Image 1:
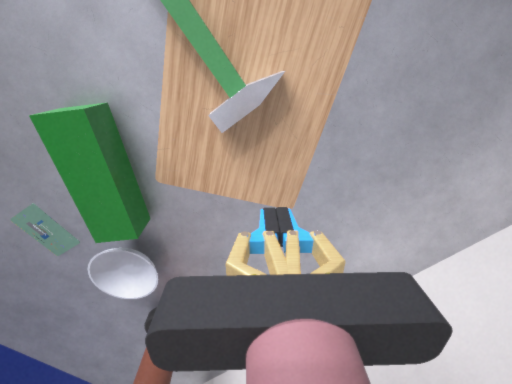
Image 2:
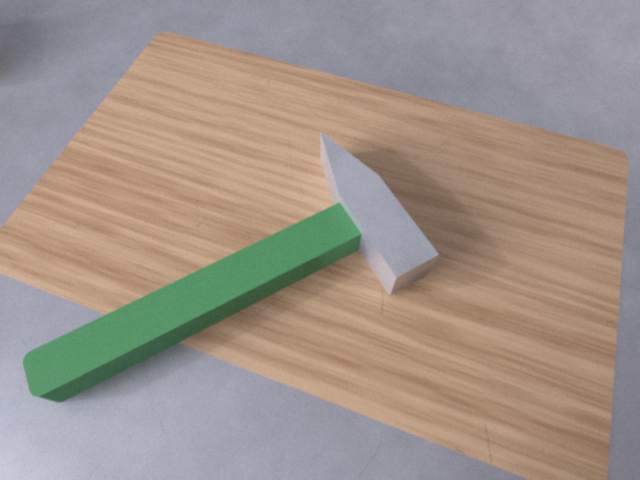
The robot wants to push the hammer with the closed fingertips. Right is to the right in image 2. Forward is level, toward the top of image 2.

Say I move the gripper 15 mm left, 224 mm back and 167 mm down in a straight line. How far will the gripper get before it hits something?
About 211 mm
